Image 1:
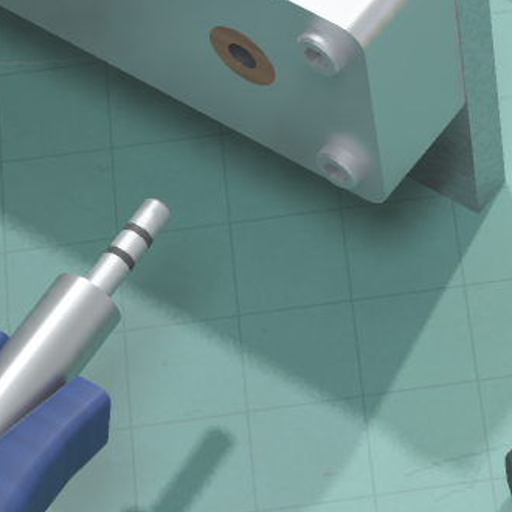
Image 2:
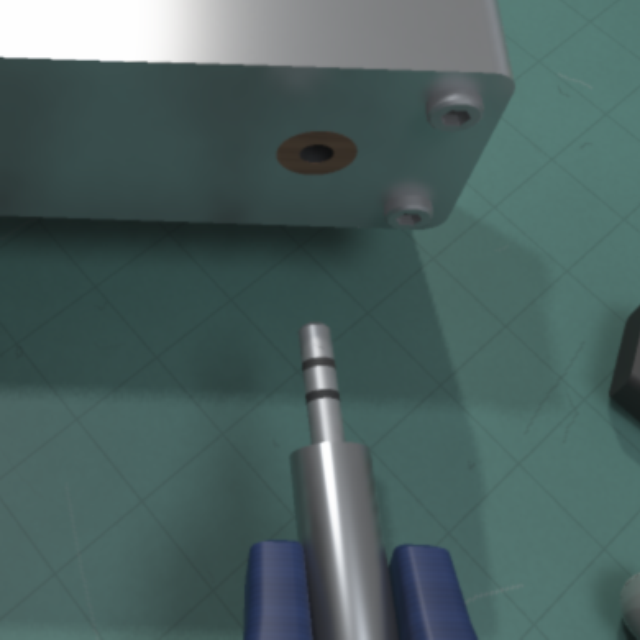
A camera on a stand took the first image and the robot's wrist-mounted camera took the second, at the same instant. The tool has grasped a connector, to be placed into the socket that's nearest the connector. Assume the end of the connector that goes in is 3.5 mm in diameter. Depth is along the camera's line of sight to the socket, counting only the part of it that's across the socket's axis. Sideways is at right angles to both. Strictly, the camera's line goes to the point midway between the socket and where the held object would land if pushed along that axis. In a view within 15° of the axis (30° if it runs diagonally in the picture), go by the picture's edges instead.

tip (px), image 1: (160, 206)
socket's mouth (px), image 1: (242, 55)
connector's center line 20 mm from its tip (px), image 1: (57, 339)
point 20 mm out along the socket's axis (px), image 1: (132, 180)
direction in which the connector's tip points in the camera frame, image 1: [0.47, -0.73, 0.49]
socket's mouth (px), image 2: (316, 153)
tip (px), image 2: (313, 326)
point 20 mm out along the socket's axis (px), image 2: (327, 320)
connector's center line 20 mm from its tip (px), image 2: (337, 515)
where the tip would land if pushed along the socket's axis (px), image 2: (305, 193)
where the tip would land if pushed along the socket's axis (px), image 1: (251, 102)

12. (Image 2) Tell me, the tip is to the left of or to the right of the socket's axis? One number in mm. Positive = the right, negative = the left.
-1.5

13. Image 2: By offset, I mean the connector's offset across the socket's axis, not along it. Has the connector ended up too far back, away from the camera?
Yes

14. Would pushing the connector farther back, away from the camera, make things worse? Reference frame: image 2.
Yes

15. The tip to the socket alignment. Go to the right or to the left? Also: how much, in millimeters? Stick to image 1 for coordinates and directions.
4.2 mm left

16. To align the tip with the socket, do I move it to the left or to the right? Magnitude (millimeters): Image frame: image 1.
4.2 mm left
